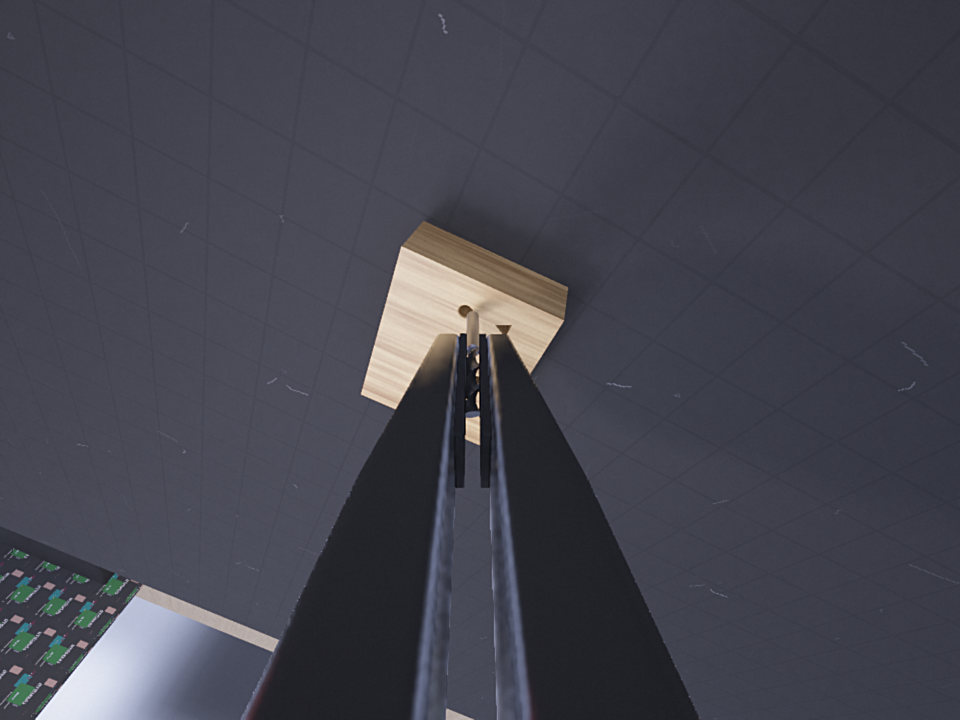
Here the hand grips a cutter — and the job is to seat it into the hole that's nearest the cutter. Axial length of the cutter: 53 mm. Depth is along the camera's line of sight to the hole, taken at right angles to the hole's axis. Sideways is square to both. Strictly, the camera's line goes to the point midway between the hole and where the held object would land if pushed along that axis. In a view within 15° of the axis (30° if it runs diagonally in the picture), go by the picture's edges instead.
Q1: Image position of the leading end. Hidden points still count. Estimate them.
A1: [472, 316]
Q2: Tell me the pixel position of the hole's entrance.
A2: [465, 311]
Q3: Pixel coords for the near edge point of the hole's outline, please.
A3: [468, 306]
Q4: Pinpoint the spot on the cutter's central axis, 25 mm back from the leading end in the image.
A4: [472, 353]
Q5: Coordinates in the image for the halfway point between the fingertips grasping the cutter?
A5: [472, 355]
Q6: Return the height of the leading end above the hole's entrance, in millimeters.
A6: 2.3
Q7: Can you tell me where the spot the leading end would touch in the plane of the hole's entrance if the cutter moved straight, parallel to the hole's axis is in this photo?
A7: [474, 312]
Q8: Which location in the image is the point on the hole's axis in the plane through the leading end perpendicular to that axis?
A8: [463, 315]
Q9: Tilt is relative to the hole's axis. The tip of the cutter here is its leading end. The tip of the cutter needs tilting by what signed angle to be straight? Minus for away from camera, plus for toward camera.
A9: +12°
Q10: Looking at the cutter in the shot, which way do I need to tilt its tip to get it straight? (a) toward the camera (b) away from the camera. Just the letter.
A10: a
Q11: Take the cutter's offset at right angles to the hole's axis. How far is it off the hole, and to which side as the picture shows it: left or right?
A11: 2.8 mm to the right
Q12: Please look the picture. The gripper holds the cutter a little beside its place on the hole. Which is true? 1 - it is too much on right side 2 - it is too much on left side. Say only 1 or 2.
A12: 1
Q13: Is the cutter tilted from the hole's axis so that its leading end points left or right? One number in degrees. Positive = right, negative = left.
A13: -9
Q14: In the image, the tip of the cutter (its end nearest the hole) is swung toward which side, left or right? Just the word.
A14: left
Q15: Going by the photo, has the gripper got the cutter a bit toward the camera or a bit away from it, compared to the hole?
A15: A bit toward the camera, 1.3 mm.
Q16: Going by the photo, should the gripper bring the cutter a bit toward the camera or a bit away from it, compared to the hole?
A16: A bit away from the camera, 1.3 mm.
